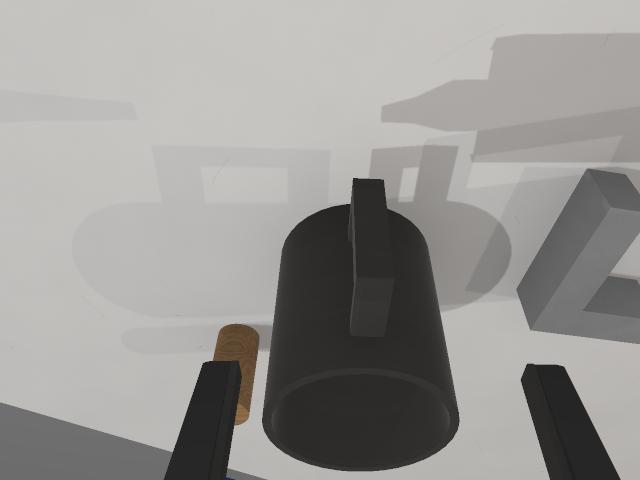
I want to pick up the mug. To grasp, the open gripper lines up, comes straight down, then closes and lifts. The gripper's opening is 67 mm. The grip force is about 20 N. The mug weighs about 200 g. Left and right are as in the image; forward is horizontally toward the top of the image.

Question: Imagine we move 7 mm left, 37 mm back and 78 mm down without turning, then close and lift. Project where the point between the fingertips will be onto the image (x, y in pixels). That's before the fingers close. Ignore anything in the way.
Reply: [343, 258]

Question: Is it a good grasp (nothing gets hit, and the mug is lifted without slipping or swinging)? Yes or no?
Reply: Yes

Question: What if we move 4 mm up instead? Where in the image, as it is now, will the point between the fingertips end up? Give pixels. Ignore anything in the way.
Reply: [381, 383]
